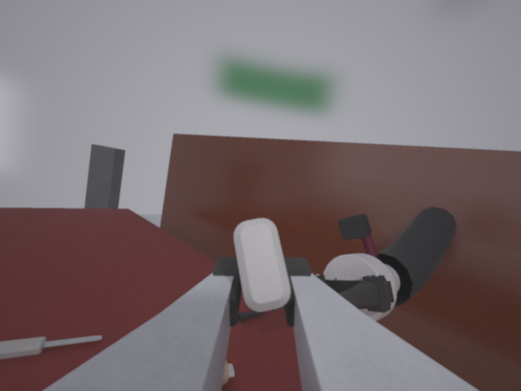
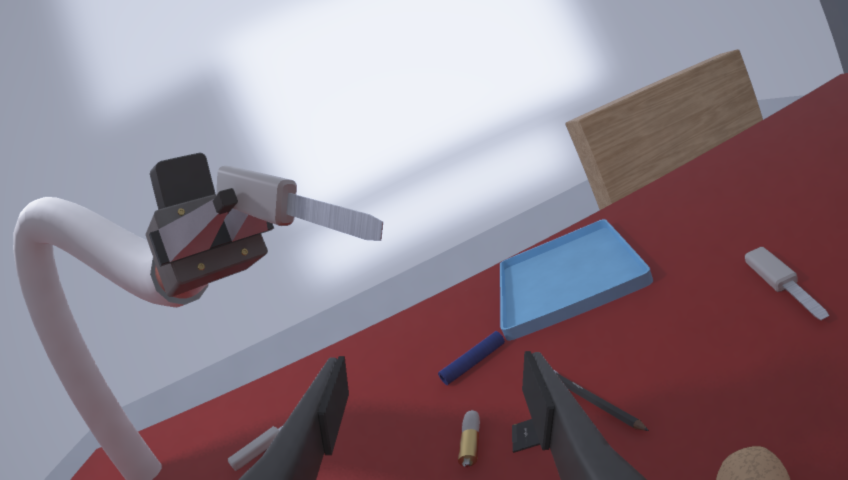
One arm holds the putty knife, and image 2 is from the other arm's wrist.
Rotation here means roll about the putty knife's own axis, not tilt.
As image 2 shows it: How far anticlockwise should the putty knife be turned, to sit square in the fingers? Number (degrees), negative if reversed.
12

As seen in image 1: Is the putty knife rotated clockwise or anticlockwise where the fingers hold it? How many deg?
12° anticlockwise

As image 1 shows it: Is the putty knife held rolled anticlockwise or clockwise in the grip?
anticlockwise
